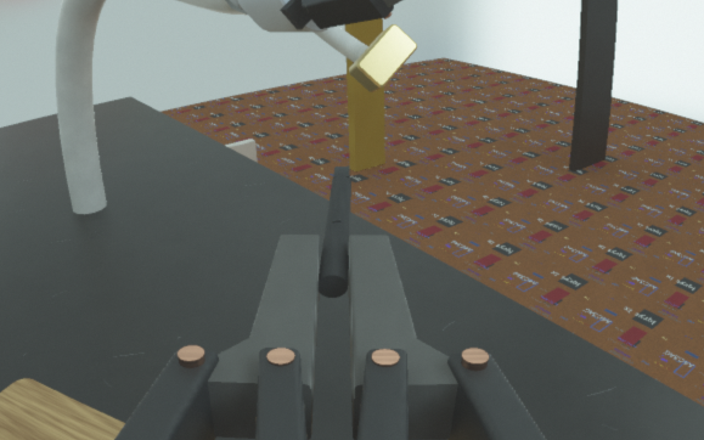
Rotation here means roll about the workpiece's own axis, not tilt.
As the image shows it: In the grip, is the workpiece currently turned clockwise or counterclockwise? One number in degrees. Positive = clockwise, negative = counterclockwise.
-4
